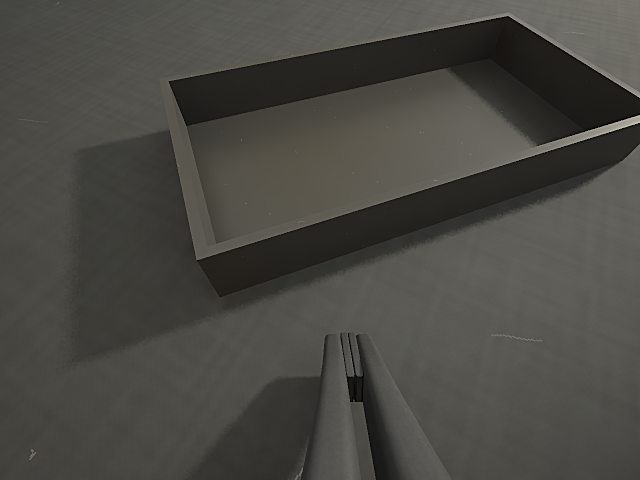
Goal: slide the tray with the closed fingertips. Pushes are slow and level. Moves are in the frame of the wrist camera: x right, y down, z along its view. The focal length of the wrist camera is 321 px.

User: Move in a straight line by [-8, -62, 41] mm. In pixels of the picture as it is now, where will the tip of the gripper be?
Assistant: [322, 179]

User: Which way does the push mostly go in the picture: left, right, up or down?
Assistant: up

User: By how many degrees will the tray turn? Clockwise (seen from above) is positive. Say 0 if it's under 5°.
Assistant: 16
